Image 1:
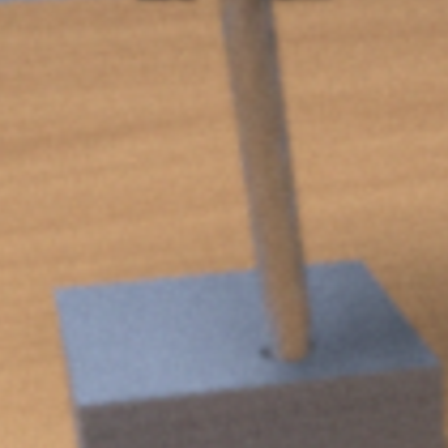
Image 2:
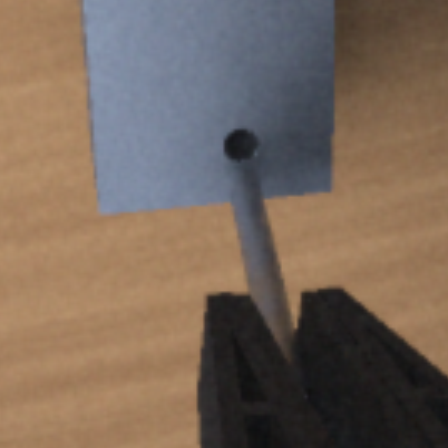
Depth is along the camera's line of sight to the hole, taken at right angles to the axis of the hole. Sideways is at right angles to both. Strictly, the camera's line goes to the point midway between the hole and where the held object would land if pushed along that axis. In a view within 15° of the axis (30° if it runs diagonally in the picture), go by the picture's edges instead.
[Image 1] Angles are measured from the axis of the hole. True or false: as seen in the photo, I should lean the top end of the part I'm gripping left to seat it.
False
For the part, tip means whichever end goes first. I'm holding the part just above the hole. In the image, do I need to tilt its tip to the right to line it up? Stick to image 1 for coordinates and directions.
No
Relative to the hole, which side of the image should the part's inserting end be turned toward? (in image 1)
Left
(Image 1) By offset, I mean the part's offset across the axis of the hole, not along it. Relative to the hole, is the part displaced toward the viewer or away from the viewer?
Toward the viewer
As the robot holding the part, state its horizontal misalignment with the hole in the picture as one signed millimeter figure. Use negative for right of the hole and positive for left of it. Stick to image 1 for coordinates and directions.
-0.8 mm
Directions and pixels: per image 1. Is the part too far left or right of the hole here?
right
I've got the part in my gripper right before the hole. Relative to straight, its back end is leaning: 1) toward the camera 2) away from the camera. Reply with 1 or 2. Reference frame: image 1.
1
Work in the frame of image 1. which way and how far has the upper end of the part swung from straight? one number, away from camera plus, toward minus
-9°
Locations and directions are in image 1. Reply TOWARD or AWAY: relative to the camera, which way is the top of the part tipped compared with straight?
TOWARD
